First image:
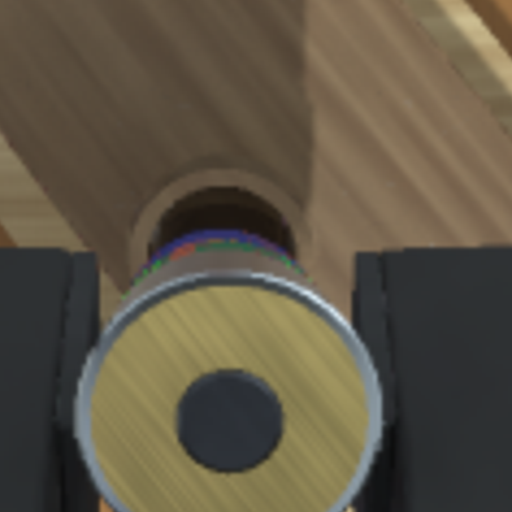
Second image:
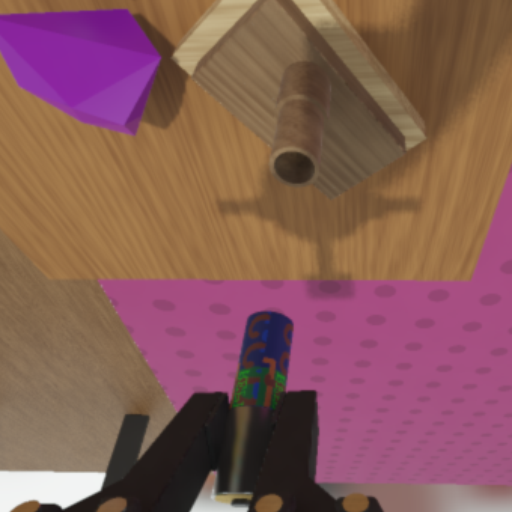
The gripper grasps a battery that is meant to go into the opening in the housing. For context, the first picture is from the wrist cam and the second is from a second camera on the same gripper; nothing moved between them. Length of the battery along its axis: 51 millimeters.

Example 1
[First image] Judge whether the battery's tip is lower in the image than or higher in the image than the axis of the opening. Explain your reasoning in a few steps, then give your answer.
Leading end at [221, 325], opening at [222, 259]
Gap along the axis ≈ 75.9 mm
Pushed straight in, it lands at [223, 271]
Its miss has a component of 12.4 px toward the bottom of the picture
Scale that way ≈ 8.72 px/mm
Offset = 12.4 / 8.72 = 1.4 mm
Final answer: Lower
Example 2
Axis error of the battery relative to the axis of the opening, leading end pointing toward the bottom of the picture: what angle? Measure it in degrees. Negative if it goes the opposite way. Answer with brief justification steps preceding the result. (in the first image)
Leading end at [221, 325]
50 mm back along its center line: [229, 419]
If it were straight, that would be at [218, 409]
The difference has a component of 10.1 px toward the bottom of the picture
At about 20.65 px/mm, that's 10.1 / 20.65 = 0.5 mm
Its tail end leans asin(0.5 / 50) = 1° that way, so its leading end points toward the top of the picture
Final answer: -1
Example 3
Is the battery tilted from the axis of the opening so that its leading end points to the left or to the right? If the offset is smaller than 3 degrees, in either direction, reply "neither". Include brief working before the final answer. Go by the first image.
Leading end at [221, 325]
50 mm back along its center line: [229, 419]
If it were straight, that would be at [218, 409]
The difference has a component of 10.5 px to the right
At about 21.69 px/mm, that's 10.5 / 21.69 = 0.5 mm
Its tail end leans asin(0.5 / 50) = 1° that way, so its leading end points to the left
Final answer: neither
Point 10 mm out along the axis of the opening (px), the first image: [222, 263]
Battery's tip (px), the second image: [270, 322]
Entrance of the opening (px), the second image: [294, 168]
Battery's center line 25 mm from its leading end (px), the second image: [258, 400]
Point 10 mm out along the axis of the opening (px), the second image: [292, 184]
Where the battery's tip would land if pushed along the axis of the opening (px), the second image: [293, 165]
